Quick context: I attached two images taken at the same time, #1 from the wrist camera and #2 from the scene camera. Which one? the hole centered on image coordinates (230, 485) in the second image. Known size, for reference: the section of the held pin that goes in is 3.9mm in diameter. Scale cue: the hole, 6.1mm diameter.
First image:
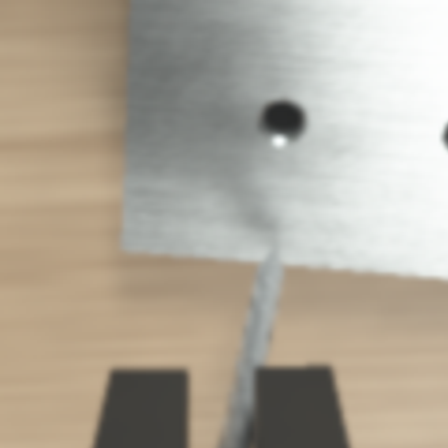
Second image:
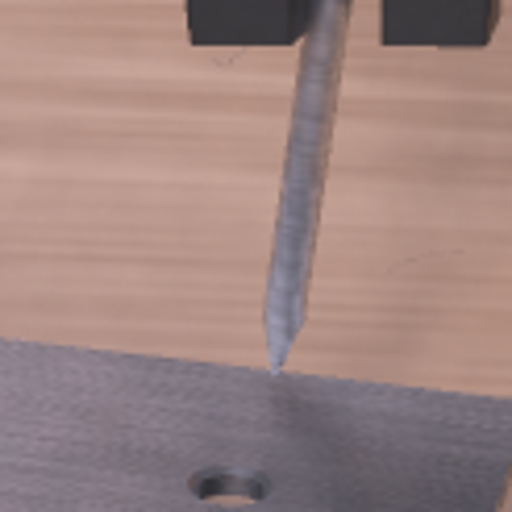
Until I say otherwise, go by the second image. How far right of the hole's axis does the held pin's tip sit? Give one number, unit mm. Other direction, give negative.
3.6
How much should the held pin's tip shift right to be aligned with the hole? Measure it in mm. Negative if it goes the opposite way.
-3.6
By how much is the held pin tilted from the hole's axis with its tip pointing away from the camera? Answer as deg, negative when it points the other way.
1
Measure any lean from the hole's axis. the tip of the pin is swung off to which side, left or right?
left
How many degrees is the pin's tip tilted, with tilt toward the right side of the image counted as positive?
-6°
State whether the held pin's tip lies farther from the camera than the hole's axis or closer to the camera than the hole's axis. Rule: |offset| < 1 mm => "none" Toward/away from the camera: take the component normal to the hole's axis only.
Farther
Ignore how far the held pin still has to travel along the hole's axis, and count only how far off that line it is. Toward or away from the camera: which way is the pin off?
Away from the camera
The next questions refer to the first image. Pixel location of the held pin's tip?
(275, 248)
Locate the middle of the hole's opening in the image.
(282, 121)
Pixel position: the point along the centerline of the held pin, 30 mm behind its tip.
(244, 396)
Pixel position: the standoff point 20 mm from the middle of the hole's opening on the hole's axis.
(280, 197)
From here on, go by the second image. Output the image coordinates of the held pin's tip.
(274, 375)
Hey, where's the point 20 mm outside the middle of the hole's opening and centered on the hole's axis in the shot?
(236, 267)
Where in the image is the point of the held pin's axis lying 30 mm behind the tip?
(319, 68)
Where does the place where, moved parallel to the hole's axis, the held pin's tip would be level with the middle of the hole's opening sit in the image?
(274, 386)
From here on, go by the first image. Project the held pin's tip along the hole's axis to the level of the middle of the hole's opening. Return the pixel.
(275, 243)
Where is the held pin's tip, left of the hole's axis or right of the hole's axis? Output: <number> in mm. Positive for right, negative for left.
-0.4
